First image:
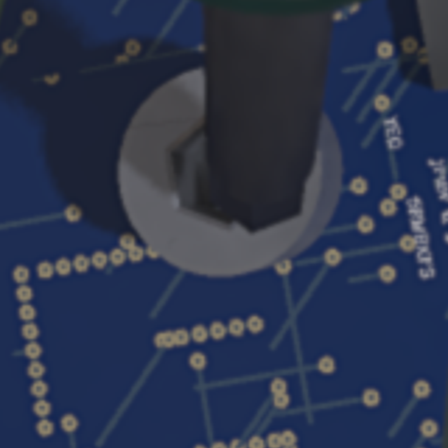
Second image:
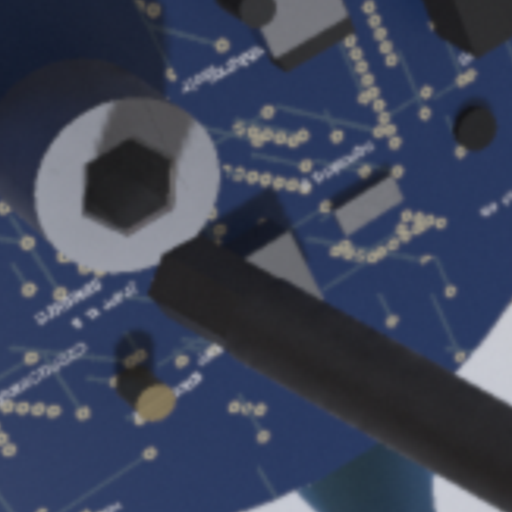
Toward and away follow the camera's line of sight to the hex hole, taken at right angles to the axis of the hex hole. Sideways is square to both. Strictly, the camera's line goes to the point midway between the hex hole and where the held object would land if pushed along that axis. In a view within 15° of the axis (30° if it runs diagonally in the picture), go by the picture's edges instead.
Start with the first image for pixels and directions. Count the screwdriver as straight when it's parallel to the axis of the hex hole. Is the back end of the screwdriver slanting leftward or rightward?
It slants rightward.
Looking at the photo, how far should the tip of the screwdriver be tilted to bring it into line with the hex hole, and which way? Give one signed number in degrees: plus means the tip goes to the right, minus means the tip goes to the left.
11.2°
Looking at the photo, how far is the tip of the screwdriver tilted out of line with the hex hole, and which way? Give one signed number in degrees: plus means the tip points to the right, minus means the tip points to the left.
-11.2°
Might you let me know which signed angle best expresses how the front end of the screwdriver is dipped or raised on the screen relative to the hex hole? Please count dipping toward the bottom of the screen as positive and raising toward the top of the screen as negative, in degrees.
+15.6°
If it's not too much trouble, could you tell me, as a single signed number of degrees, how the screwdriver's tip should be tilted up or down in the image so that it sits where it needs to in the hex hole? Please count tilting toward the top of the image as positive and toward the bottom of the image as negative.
+15.6°
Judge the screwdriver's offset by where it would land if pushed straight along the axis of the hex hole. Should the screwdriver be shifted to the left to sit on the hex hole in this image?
Yes
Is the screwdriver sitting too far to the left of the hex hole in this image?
No
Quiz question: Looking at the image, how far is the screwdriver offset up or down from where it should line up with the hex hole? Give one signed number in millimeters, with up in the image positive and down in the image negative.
-1 mm
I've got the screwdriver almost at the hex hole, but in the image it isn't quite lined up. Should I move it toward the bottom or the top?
top
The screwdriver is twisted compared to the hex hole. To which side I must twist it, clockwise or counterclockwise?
Counterclockwise
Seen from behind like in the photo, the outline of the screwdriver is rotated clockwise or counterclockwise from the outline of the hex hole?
clockwise
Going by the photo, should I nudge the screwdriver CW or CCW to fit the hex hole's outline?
Nudge it 17.5° CCW.
